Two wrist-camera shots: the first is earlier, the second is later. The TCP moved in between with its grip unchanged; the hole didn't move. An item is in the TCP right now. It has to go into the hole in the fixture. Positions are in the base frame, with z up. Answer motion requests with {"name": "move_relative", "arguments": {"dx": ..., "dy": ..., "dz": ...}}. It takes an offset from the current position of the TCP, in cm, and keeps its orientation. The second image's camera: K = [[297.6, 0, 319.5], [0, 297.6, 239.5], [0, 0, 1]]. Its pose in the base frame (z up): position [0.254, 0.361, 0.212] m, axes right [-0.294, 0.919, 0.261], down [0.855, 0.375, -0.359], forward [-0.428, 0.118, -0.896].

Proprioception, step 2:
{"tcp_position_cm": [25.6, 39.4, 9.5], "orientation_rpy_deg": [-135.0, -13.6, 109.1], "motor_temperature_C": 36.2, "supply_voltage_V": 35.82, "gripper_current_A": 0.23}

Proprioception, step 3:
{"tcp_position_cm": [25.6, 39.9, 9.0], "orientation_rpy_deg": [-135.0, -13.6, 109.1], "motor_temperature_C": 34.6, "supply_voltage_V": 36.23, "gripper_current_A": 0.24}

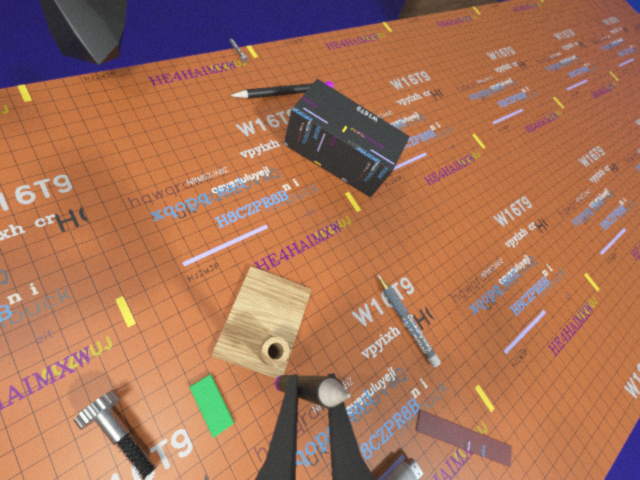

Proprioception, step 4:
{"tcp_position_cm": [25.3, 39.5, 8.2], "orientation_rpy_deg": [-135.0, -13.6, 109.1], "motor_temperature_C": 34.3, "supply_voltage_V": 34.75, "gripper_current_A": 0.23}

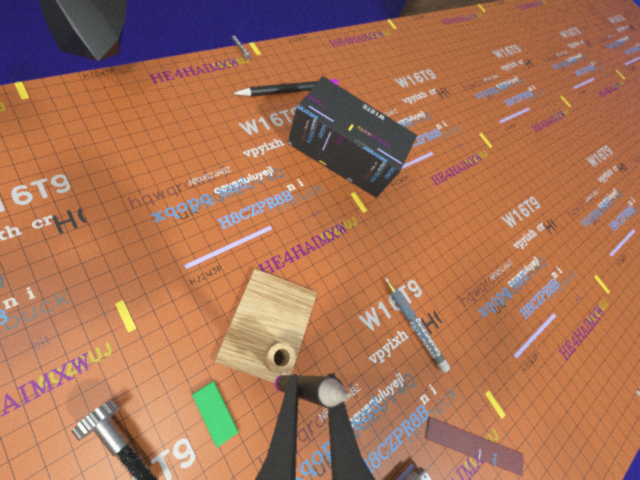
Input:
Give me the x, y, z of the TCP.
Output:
[25.3, 39.5, 8.2]
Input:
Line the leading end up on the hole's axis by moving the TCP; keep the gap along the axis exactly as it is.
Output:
{"name": "move_relative", "arguments": {"dx": -1.4, "dy": -0.5, "dz": 0.0}}
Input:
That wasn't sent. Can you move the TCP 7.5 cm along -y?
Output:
{"name": "move_relative", "arguments": {"dx": 0.0, "dy": -7.5, "dz": 0.0}}
